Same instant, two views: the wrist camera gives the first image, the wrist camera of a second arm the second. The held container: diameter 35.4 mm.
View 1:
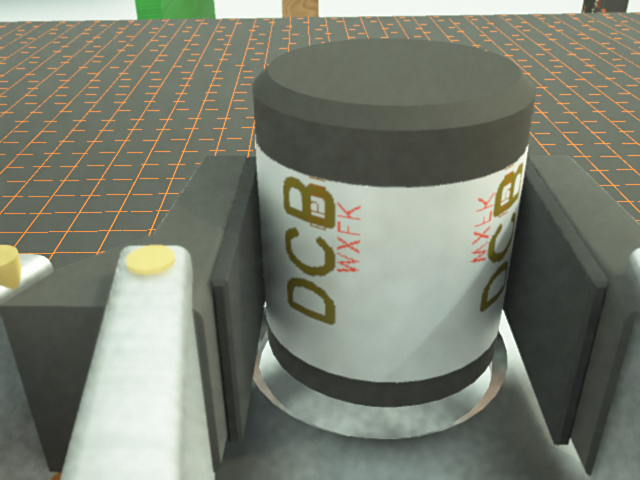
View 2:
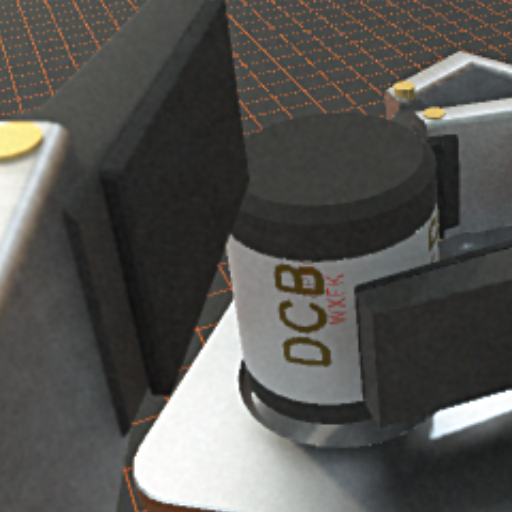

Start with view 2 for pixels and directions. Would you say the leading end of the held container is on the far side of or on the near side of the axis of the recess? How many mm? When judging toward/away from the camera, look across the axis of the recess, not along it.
Far side, 1 mm
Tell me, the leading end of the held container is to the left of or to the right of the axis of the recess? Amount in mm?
Left, 1 mm
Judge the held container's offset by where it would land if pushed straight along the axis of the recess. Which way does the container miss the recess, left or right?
left
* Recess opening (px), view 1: [374, 341]
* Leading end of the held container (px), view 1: [379, 336]
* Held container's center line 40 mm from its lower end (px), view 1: [391, 87]
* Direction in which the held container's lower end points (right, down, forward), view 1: [0.01, 0.87, 0.49]
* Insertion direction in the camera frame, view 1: [0.01, 0.87, 0.49]
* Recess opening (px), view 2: [351, 362]
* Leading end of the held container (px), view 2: [344, 360]
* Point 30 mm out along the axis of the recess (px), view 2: [340, 223]
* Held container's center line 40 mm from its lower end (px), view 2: [328, 169]
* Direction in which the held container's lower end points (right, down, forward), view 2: [0.02, 0.90, 0.44]
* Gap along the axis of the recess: 0 mm
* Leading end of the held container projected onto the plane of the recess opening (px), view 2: [344, 361]
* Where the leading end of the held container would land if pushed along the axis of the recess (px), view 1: [379, 337]
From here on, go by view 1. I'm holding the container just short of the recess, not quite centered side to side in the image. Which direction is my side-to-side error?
Rightward.
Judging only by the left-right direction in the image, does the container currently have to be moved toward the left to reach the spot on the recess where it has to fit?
Yes
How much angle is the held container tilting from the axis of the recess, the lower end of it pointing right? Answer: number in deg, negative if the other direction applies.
0
